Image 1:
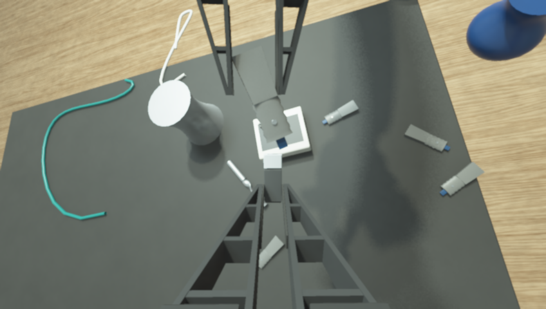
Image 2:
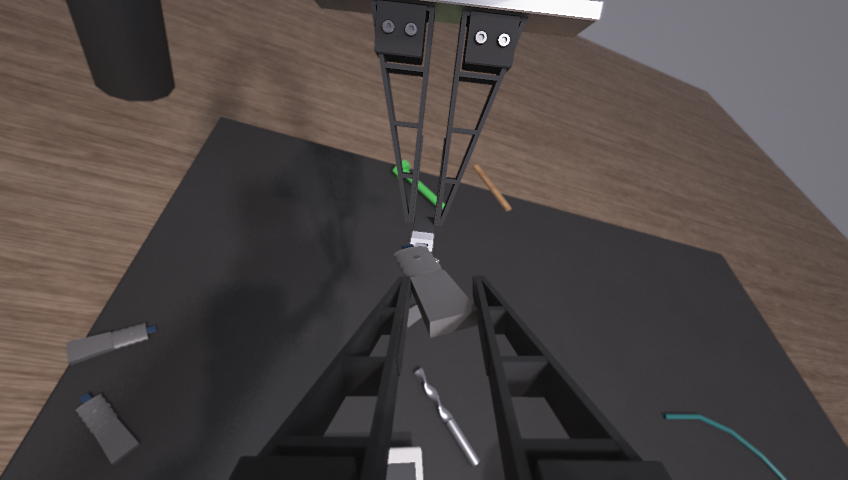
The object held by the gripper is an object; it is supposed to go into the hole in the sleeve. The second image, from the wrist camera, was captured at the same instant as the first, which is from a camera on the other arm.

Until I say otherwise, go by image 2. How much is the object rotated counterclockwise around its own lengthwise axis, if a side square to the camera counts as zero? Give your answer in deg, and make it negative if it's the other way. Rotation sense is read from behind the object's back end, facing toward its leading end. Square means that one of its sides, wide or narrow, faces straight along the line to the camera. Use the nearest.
-24.2

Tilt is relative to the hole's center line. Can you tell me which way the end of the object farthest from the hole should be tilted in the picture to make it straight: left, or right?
Left
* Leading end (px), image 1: (283, 148)
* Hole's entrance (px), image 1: (272, 154)
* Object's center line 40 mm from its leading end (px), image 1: (251, 65)
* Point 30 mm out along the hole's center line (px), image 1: (271, 89)
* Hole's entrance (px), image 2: (421, 244)
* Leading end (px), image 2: (407, 245)
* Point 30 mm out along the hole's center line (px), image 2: (416, 288)
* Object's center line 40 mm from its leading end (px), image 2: (447, 311)
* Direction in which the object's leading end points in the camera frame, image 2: [-0.31, -0.43, 0.85]
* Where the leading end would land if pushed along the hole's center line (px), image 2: (407, 242)
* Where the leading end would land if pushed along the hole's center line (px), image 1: (283, 154)

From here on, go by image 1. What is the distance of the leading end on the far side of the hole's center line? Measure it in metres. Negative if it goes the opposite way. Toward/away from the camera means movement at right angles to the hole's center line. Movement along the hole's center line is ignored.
-0.0002

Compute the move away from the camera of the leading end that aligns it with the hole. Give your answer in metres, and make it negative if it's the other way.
0.0002

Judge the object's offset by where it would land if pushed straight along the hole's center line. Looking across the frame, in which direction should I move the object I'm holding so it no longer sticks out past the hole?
To the left.

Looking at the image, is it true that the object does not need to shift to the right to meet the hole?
Yes
